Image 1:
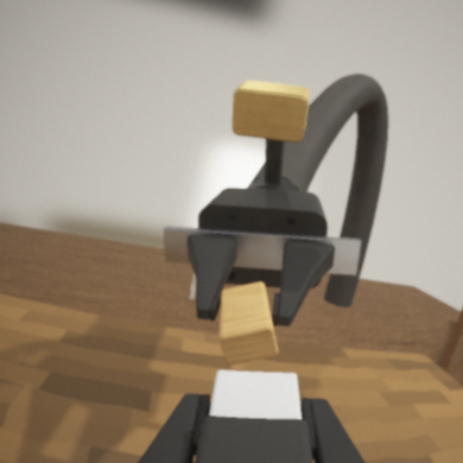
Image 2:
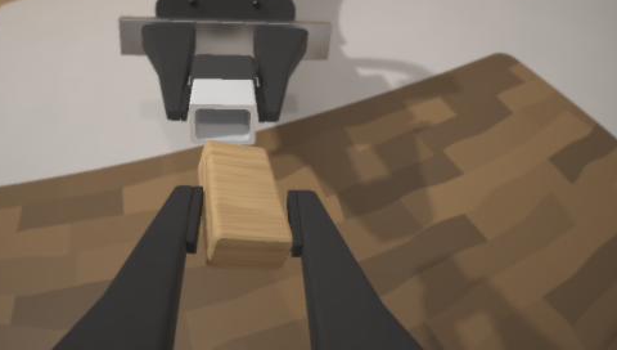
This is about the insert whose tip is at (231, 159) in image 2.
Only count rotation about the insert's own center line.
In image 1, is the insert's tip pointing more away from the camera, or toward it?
Toward

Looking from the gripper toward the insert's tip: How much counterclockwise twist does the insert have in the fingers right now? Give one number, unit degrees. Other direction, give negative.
-14

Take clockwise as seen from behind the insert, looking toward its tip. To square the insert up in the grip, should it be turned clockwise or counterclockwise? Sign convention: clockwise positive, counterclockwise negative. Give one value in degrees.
-14

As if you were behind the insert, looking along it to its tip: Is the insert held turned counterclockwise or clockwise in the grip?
Clockwise

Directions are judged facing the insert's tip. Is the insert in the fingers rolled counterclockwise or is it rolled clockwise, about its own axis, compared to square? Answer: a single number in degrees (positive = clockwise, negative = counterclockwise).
-14
